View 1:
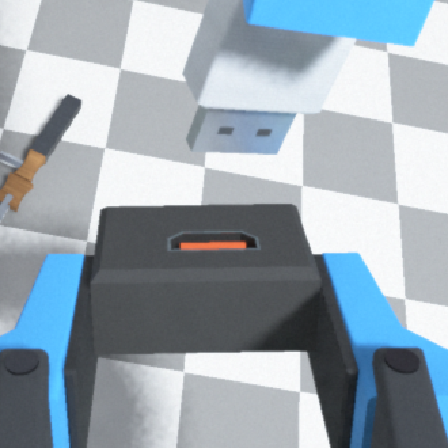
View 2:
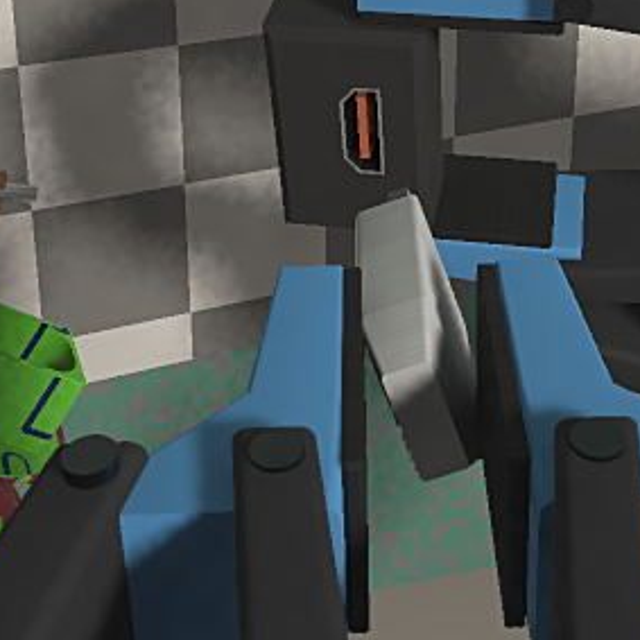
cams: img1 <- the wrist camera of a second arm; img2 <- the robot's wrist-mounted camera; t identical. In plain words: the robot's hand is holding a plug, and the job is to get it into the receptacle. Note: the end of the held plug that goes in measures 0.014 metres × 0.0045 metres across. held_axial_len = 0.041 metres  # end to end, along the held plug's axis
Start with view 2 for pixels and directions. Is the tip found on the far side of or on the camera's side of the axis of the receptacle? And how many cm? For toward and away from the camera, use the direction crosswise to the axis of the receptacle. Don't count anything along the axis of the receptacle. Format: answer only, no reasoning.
0.39 cm to the camera's side
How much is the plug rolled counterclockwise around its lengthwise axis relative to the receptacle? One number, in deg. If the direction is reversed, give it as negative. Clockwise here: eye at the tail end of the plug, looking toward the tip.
18
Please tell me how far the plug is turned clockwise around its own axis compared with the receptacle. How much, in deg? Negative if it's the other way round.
-18
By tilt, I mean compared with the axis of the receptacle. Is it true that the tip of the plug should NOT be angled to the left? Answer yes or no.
yes
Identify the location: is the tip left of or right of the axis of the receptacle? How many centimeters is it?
0.99 cm right
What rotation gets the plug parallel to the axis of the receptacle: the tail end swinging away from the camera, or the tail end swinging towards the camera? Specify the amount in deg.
19° away
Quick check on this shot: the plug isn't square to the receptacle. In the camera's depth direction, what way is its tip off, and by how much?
Away from the camera, 19°
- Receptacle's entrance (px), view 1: (213, 240)
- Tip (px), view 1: (229, 144)
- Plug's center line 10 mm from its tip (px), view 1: (253, 89)
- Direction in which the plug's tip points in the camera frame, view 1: [-0.28, 0.79, 0.54]
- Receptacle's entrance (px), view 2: (362, 131)
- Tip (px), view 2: (408, 238)
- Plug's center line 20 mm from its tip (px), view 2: (415, 316)
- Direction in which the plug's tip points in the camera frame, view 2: [-0.02, -0.25, 0.97]
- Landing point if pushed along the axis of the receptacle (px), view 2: (433, 128)
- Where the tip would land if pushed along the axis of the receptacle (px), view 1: (226, 277)
